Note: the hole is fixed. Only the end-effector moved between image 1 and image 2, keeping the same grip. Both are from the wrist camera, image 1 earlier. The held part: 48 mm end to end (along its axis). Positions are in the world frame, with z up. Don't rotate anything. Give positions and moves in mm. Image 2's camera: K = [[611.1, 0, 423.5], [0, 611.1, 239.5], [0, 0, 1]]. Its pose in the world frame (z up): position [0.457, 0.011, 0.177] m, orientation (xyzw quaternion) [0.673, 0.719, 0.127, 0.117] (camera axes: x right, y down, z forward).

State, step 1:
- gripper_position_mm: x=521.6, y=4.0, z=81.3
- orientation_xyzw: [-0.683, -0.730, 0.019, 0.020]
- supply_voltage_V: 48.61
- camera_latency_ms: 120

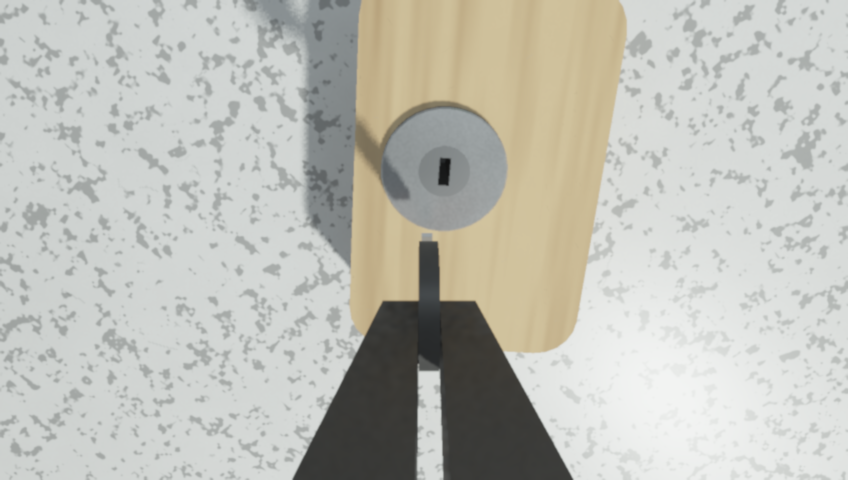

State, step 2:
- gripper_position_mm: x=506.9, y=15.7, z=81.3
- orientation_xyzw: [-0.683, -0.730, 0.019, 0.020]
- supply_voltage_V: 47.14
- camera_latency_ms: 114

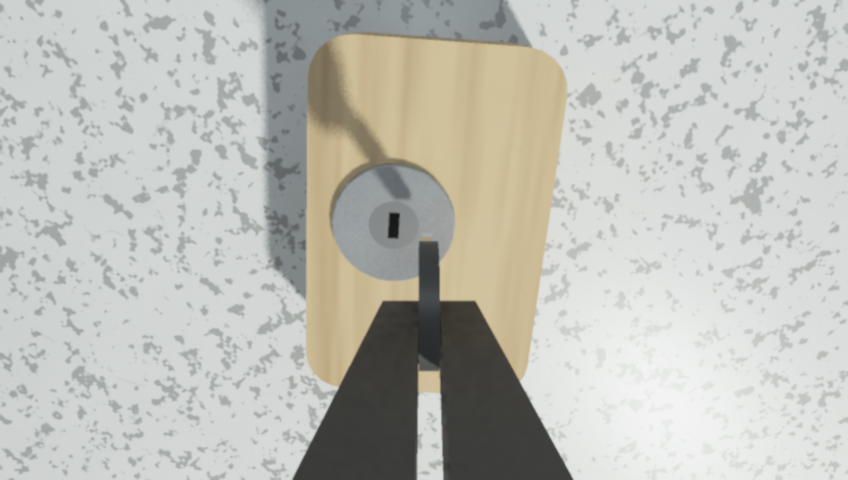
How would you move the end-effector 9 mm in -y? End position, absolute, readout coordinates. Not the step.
x=506.9, y=6.7, z=81.3

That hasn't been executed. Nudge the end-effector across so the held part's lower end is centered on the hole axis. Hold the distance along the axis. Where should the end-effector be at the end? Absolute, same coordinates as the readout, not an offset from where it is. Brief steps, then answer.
Now at x=506.9, y=15.7, z=81.3
Move by x=1.0, y=-8.2, z=0.0
x: 506.9 + 1.0 = 507.9
y: 15.7 - 8.2 = 7.5
z: 81.3 + 0.0 = 81.3
Answer: x=507.9, y=7.5, z=81.3
